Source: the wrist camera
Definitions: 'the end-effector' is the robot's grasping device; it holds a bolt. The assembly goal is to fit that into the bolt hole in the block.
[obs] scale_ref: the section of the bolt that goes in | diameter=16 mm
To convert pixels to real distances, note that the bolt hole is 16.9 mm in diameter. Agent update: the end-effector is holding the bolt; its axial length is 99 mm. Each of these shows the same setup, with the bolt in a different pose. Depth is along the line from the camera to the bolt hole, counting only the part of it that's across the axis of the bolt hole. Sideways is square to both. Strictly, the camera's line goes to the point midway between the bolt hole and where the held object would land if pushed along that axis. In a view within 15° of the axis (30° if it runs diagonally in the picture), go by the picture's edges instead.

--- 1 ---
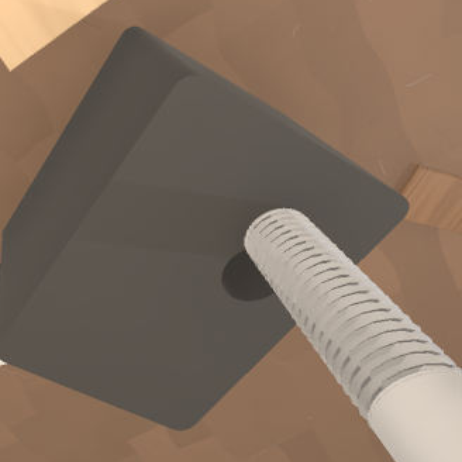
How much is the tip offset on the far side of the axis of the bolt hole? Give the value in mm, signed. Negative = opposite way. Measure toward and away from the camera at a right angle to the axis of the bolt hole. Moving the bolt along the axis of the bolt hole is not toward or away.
-7.2
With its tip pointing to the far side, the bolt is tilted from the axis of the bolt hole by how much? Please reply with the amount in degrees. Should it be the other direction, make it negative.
0
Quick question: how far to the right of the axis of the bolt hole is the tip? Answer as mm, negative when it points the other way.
9.4
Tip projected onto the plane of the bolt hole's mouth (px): (275, 234)

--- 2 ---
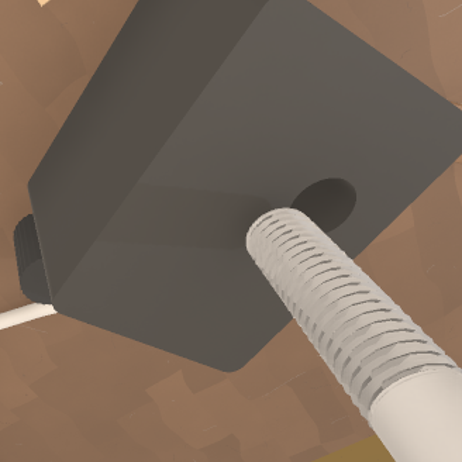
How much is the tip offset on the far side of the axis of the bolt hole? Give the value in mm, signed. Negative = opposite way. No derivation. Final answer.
-6.8
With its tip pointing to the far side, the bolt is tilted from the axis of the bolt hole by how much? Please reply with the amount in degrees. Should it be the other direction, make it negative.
6
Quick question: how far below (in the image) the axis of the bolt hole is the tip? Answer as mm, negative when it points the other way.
11.5
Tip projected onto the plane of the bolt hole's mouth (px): (268, 224)

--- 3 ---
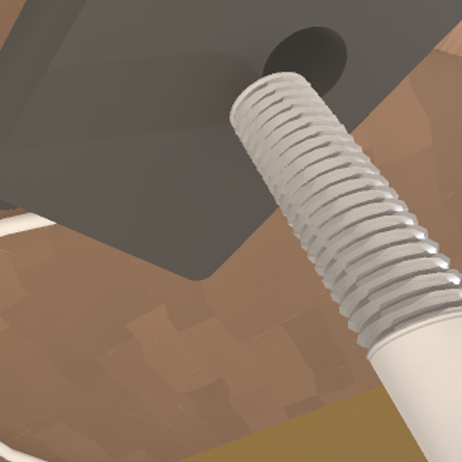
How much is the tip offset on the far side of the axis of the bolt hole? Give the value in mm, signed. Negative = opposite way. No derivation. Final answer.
-4.3
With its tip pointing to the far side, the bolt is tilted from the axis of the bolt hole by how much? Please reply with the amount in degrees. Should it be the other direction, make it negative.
-13
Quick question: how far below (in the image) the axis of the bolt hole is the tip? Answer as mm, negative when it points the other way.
8.9
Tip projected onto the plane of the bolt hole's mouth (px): (256, 92)

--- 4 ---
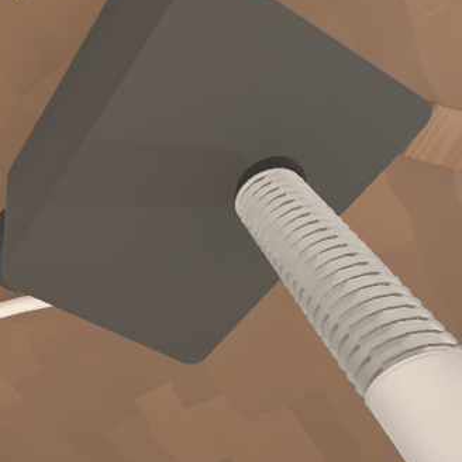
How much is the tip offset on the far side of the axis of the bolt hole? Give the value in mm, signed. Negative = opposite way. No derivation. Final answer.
-4.0
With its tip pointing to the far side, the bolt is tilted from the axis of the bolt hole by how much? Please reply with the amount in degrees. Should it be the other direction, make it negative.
-7
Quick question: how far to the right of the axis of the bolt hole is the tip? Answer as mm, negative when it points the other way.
-1.6
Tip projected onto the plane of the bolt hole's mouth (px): (255, 182)

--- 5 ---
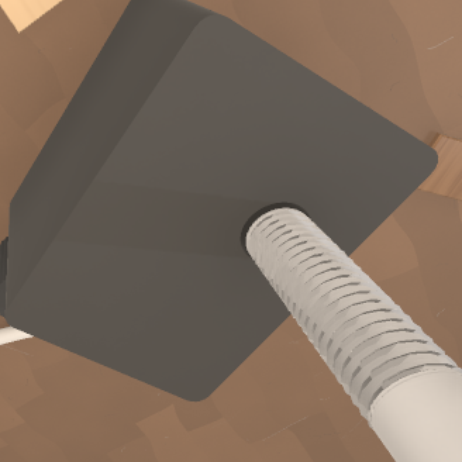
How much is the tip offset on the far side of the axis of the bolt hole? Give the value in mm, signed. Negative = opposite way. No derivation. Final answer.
0.0
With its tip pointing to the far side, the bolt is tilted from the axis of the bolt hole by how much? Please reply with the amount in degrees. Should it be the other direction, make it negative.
0
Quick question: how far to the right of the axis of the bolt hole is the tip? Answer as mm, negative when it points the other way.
0.0
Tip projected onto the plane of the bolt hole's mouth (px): (275, 233)

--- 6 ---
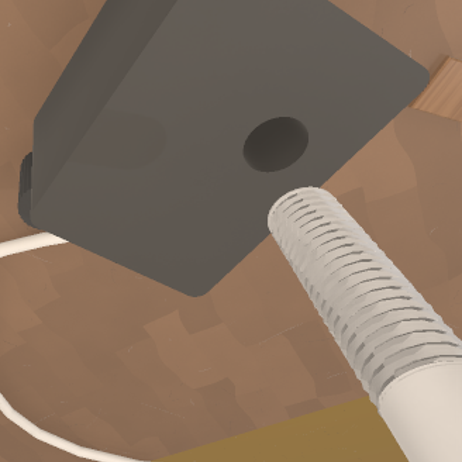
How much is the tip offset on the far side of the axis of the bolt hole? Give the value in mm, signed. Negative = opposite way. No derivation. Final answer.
1.7
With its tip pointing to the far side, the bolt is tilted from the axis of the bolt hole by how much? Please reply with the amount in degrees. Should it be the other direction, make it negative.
4
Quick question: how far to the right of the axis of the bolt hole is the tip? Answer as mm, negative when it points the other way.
-4.3
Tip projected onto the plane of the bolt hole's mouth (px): (263, 158)

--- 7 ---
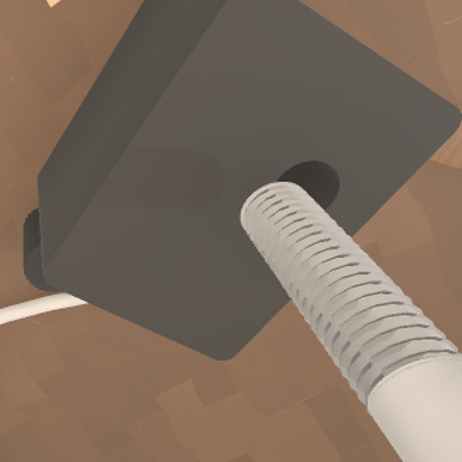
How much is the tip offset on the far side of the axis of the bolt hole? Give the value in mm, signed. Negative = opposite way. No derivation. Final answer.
-10.6
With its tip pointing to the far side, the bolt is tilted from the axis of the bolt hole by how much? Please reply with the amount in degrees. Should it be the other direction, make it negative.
-4
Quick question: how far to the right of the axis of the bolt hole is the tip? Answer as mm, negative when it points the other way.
-8.0
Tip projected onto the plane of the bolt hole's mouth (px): (253, 188)

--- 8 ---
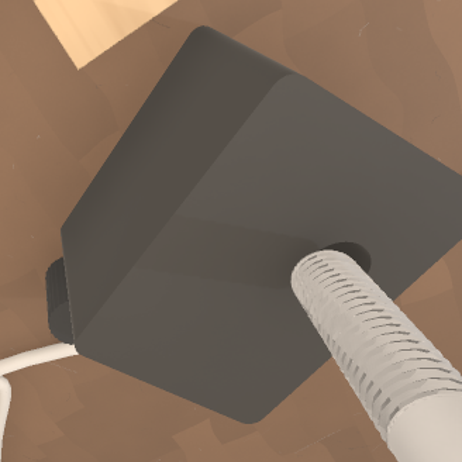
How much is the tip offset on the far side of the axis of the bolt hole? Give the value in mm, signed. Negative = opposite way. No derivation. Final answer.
-4.7
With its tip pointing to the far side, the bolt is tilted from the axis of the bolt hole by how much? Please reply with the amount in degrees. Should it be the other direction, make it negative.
11
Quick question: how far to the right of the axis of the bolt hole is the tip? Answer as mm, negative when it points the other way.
-3.5
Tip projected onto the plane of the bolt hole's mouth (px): (315, 267)
